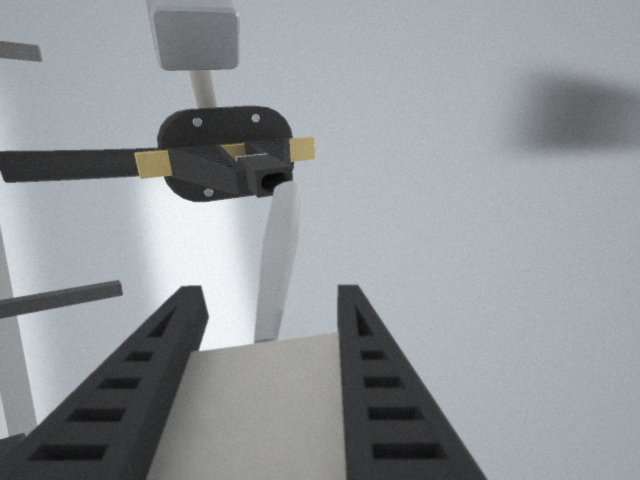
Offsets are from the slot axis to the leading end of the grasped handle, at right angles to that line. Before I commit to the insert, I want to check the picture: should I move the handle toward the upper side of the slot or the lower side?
Move it toward the lower side in the picture.
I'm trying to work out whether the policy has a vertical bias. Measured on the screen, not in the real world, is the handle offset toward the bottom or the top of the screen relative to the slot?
Top
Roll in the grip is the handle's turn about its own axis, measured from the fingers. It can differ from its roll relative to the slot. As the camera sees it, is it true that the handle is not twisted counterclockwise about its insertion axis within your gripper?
No
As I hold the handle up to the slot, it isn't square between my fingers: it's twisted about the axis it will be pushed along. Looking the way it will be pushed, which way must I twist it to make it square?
Clockwise
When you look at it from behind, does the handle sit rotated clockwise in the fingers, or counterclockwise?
counterclockwise
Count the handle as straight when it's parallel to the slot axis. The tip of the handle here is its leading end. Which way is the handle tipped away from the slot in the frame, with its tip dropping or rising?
rising
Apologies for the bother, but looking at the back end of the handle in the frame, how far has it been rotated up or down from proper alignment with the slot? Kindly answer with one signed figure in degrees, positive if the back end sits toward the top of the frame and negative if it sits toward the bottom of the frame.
-13°
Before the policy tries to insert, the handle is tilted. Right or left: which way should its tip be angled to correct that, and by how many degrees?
Left, 22 degrees
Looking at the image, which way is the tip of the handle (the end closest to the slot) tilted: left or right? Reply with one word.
right
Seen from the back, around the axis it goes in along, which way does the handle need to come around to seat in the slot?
Clockwise
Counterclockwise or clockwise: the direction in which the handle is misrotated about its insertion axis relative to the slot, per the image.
counterclockwise
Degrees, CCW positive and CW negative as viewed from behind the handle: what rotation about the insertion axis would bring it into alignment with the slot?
-11°
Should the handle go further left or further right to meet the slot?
left
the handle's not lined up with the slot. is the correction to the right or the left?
to the left
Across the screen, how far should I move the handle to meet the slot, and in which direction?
1.7 mm to the left
